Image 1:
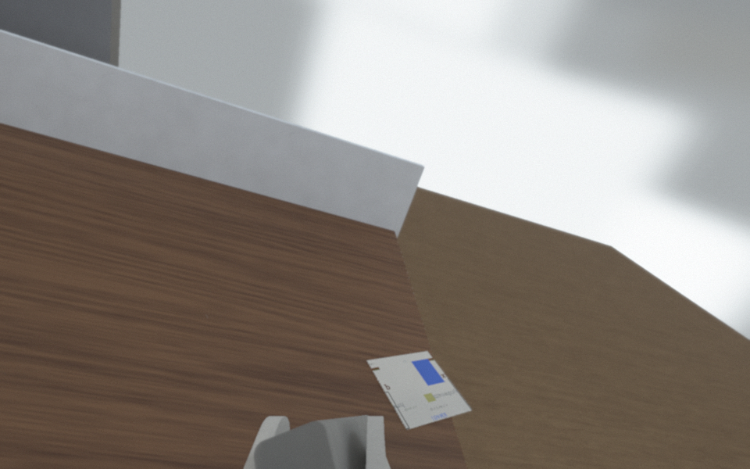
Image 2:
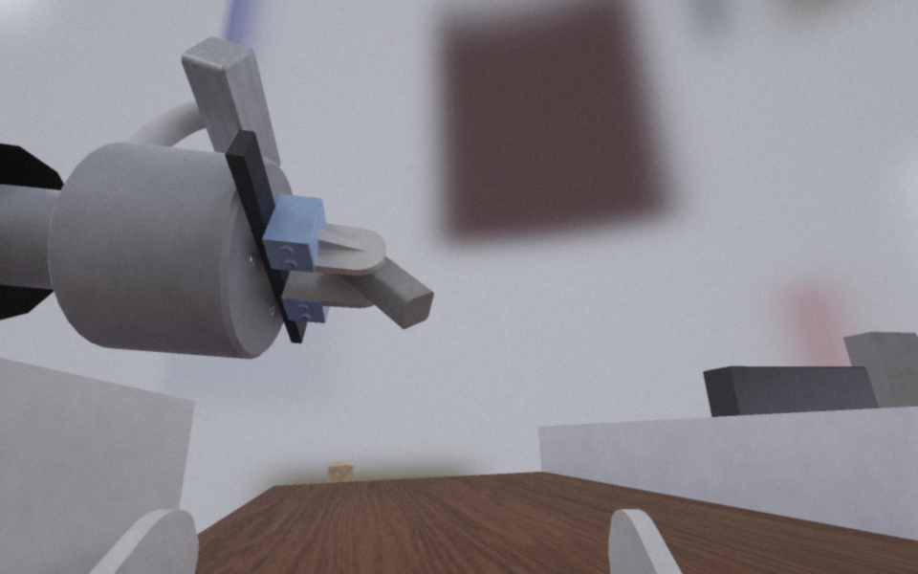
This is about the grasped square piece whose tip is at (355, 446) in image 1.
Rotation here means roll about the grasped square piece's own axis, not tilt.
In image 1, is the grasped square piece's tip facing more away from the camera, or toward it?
away
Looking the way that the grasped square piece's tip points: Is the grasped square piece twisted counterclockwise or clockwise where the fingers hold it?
counterclockwise
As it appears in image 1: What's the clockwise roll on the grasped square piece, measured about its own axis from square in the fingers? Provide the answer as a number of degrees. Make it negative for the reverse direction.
-19
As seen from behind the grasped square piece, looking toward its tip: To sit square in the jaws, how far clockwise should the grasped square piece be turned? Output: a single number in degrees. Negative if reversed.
+19
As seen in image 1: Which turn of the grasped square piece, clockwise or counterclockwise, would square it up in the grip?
clockwise
